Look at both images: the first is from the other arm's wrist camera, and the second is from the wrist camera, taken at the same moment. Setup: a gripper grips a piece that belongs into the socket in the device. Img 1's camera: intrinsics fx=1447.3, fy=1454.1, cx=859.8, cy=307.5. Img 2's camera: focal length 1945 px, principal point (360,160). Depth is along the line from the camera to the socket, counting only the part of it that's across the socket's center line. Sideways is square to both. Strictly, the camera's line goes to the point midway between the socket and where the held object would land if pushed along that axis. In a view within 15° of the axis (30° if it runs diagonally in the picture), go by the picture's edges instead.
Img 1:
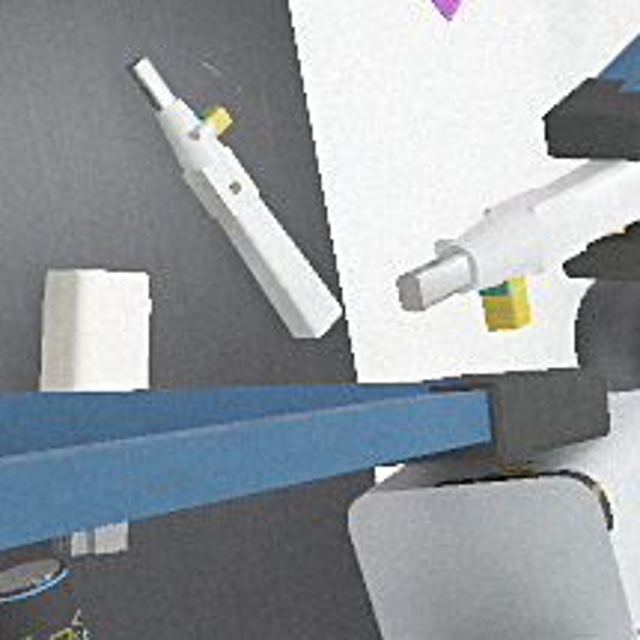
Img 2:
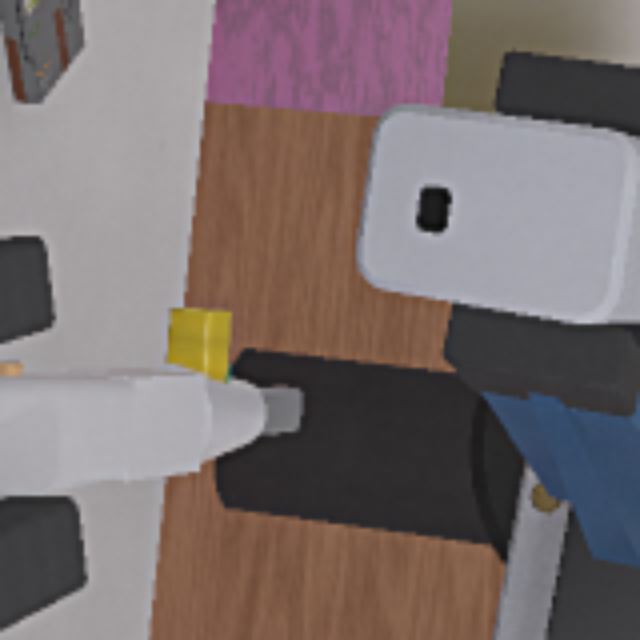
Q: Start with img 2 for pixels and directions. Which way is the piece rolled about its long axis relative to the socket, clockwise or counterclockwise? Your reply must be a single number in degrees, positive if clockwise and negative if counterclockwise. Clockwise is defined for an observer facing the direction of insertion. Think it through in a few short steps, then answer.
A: Across its leading end, its midline runs from (286,430) to (289,386)
Matched to the socket, that would run from (284,430) to (291,387)
So it's rolled about 5° counterclockwise
So: -5

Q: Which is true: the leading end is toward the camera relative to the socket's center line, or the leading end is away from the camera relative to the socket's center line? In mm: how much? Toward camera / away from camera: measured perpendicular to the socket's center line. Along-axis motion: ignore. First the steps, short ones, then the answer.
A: Img 2: leading end at (288,408), socket at (433,209)
Img 1: leading end at (409,294), socket at (548,472)
Let g be the gap along the axis, d the offset away from img 2's camera, and s the offset downward in img 2
s ≈ 19.5 mm
In img 2 it looks 12.2 mm out along the axis: 0.37 g + 0.92 d - 0.13 s = 12.2
In img 1 it looks 1.6 mm out along the axis: 0.6 g - 0.61 d + 0.53 s = 1.6
Solving: g = 1.2 mm, d = 15.5 mm
So: away, 15.5 mm

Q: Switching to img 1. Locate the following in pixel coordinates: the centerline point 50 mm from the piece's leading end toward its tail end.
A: (600,197)

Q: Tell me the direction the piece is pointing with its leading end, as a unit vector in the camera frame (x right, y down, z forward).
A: [-0.26, 0.29, -0.92]

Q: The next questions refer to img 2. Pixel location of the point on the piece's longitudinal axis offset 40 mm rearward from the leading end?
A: (72,427)

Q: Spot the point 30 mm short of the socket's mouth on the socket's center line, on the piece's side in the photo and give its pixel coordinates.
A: (304,194)

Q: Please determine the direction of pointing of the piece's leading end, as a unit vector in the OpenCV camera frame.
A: [0.41, 0.08, 0.91]

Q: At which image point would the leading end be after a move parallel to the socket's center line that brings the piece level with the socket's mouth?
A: (293,408)

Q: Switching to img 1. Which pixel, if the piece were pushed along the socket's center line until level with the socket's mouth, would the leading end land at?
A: (403,297)
